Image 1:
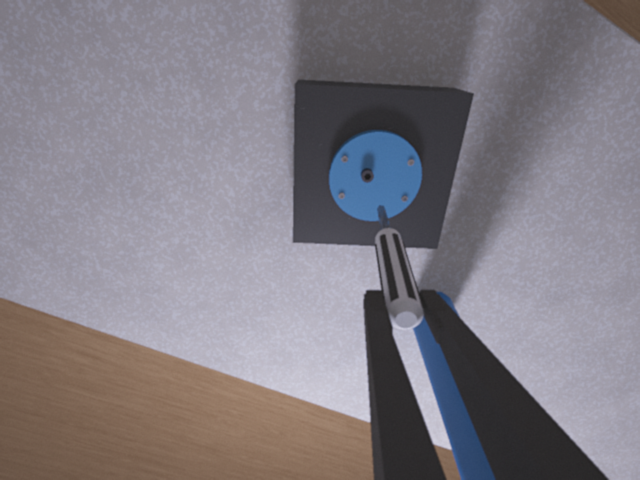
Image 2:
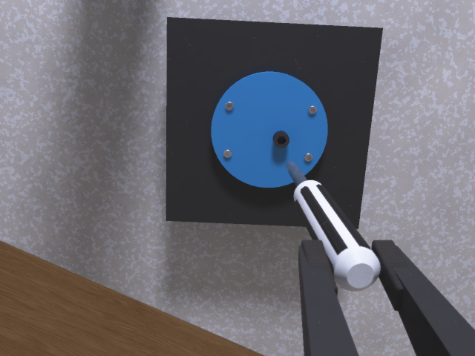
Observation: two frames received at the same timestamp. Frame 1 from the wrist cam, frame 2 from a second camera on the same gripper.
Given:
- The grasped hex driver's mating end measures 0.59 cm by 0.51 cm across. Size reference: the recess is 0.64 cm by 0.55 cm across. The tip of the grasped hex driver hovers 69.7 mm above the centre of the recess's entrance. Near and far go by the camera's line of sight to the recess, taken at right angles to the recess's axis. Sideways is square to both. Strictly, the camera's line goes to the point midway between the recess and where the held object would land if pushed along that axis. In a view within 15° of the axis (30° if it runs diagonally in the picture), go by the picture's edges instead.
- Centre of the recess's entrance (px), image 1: [367, 176]
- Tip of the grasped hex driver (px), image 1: [381, 208]
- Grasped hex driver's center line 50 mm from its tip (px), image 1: [388, 241]
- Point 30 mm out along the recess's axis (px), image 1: [372, 188]
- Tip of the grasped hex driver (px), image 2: [290, 165]
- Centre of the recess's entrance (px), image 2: [281, 140]
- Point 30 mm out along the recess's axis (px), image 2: [285, 149]
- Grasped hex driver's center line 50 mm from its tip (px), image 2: [310, 197]
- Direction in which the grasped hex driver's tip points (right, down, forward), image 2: [-0.07, -0.29, 0.95]
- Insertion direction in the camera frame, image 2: [-0.01, -0.26, 0.96]
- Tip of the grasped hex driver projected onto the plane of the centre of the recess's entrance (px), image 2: [279, 140]
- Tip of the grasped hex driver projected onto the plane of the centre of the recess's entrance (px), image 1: [369, 176]
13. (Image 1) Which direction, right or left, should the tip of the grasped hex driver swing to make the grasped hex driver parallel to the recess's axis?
Left
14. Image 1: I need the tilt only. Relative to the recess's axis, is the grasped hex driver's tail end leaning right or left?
Left
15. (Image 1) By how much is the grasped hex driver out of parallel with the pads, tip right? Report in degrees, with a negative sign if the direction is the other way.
+4
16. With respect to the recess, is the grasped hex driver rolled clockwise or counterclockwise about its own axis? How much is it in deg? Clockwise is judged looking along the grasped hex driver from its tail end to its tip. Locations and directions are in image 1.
Can't tell exactly from this view: somewhere between 2 degrees clockwise and 26 degrees counterclockwise. I'd look again from closer, or from another side.
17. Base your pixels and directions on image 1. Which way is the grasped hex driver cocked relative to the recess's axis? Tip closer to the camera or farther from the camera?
Farther
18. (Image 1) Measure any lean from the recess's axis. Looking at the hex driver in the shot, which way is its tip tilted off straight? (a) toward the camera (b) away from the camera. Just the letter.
b
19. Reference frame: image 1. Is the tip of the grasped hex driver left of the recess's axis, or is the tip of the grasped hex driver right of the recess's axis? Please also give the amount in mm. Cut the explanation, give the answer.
Right, 1 mm
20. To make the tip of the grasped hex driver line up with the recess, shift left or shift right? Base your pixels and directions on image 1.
Left
